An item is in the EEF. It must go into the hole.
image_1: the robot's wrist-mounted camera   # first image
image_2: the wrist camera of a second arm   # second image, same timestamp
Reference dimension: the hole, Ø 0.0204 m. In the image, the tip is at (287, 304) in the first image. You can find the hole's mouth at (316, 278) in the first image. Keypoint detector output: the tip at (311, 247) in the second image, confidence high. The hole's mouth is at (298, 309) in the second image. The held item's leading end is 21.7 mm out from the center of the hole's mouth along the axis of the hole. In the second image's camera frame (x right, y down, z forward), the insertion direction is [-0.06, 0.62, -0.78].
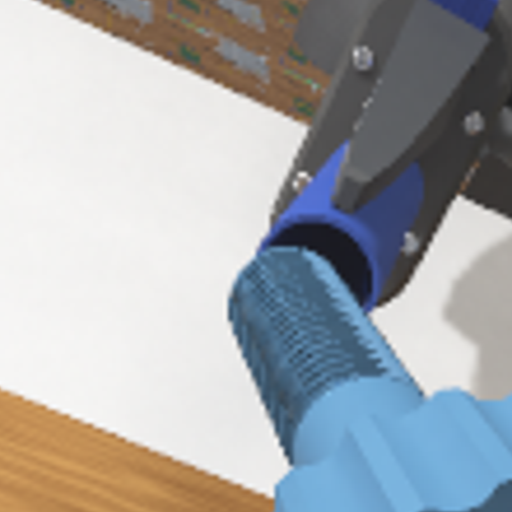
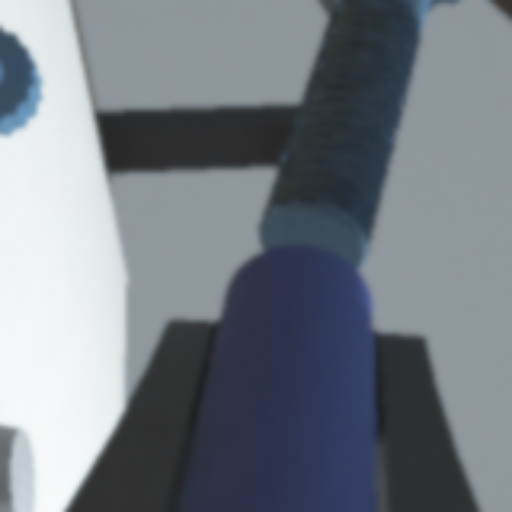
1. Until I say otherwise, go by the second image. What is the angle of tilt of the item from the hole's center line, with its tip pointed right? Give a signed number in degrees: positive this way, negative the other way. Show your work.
Tip at (311, 247)
50 mm back along its center line: (364, 63)
If it were straight, that would be at (321, 130)
The difference has a component of 35.9 px right
At about 4.79 px/mm, that's 35.9 / 4.79 = 7.5 mm
Its tail end leans asin(7.5 / 50) = 9° that way, so its tip points left
=> -9

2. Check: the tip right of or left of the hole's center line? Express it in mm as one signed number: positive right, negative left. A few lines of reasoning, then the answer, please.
Tip at (311, 247), hole at (298, 309)
Gap along the axis ≈ 21.7 mm
Pushed straight in, it lands at (305, 318)
Its miss has a component of 8.1 px right
Scale that way ≈ 6.53 px/mm
Offset = 8.1 / 6.53 = 1.2 mm
=> 1.2

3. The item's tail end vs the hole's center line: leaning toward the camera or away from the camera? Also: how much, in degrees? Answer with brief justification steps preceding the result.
Tip at (311, 247)
50 mm back along its center line: (364, 63)
If it were straight, that would be at (321, 130)
The difference has a component of 76.0 px toward the camera
At about 4.69 px/mm, that's 76.0 / 4.69 = 16.2 mm
Its tail end leans asin(16.2 / 50) = 19° that way, so its tip points away from the camera
=> toward, 19 deg

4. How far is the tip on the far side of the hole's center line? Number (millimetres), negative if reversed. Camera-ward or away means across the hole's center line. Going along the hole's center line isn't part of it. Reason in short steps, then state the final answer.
The second image: tip at (311, 247), hole at (298, 309)
The first image: tip at (287, 304), hole at (316, 278)
Let g be the gap along the axis, d the offset away from the second image's camera, and s the offset to the right in the second image
s ≈ 1.2 mm
In the second image it looks 10.9 mm out along the axis: 0.56 g - 0.83 d + 0.01 s = 10.9
In the first image it looks -1.7 mm across the axis (right is positive): -0.99 d - 0.13 s = -1.7
Solving: g = 21.8 mm, d = 1.6 mm
=> 1.6
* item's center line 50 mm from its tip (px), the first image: (351, 419)
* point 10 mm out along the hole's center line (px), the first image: (305, 295)
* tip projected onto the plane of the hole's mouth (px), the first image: (311, 268)
